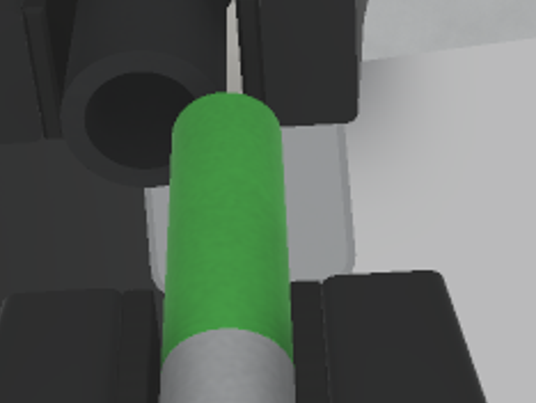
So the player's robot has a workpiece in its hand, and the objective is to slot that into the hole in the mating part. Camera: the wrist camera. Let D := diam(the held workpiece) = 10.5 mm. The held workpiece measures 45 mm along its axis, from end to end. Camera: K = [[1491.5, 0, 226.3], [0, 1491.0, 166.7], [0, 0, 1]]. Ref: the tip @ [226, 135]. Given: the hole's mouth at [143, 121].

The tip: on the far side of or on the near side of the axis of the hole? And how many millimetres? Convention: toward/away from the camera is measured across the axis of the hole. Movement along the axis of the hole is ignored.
0.6 mm to the near side
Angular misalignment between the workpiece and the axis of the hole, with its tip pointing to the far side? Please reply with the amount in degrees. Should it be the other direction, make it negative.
0
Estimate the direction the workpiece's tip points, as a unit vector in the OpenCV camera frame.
[0.00, -0.59, 0.81]
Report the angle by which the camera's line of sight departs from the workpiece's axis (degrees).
35
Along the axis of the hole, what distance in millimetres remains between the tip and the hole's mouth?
2.7 mm
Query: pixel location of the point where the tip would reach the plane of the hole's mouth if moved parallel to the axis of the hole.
[226, 119]
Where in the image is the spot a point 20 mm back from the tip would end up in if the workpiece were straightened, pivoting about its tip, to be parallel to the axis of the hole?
[227, 271]
